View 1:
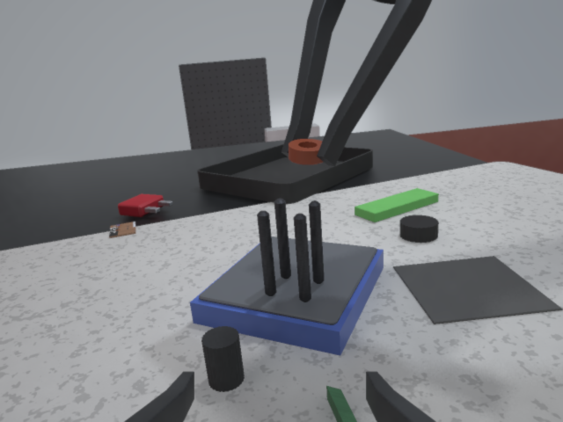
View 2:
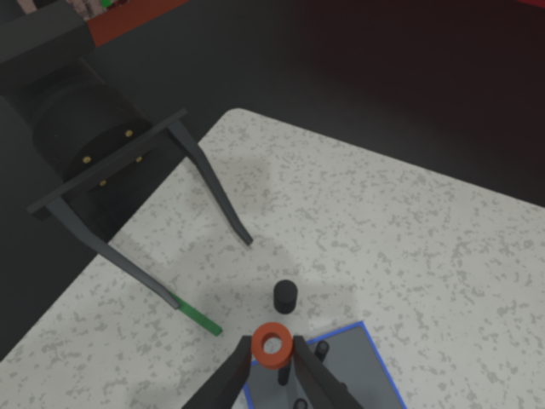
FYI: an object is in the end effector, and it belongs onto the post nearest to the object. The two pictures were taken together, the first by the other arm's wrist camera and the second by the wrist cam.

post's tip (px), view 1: x=299, y=214
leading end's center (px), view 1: x=307, y=158
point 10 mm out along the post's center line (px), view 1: x=298, y=196
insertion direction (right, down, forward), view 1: [0.08, 0.94, 0.33]
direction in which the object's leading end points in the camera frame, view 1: [0.00, 0.88, 0.47]
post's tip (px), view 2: x=285, y=360
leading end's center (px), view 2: x=273, y=347
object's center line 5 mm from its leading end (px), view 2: x=271, y=344
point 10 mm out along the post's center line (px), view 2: x=285, y=355
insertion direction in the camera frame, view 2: [0.00, 0.60, 0.80]
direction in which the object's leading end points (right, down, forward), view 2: [0.16, 0.63, 0.76]
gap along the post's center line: 30.0 mm
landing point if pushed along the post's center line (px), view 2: x=273, y=363
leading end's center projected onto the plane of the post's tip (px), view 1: x=310, y=215
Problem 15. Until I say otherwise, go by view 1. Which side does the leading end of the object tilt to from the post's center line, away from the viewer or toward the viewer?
away
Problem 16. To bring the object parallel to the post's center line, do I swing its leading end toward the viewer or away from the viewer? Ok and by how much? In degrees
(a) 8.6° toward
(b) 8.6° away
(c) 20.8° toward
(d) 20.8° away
a
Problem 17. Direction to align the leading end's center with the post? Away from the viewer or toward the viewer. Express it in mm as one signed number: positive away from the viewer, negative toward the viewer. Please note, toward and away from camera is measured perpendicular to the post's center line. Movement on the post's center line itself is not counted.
2.9
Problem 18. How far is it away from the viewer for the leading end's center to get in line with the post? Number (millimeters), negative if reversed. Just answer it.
2.9
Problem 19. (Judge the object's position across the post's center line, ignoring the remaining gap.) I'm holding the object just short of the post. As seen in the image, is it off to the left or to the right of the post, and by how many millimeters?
To the right, 5.6 mm
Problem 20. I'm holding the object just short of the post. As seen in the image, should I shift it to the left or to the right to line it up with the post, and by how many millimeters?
To the left, 5.6 mm
